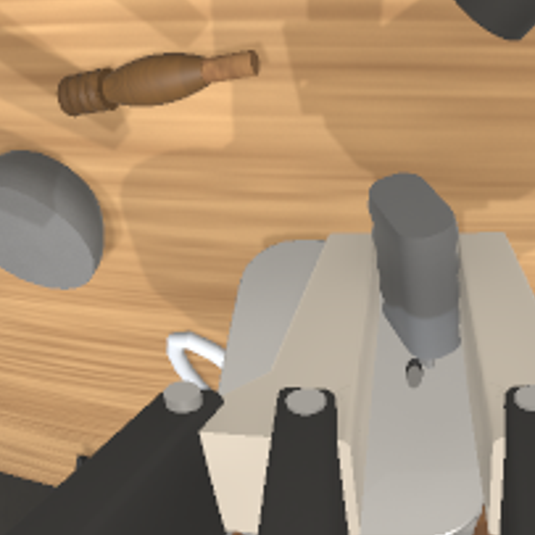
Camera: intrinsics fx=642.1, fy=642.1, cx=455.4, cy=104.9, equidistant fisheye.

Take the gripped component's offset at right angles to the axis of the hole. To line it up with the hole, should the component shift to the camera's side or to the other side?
the other side

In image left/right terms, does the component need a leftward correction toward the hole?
Yes

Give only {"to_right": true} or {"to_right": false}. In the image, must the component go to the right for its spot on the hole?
{"to_right": false}

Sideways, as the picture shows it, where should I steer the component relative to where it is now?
Further left

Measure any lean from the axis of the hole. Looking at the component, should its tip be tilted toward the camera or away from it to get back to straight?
away

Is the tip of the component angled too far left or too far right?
Too far right

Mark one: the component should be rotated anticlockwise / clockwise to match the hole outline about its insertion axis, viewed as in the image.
clockwise

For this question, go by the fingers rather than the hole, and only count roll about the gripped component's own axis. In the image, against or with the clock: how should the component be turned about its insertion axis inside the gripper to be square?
with the clock
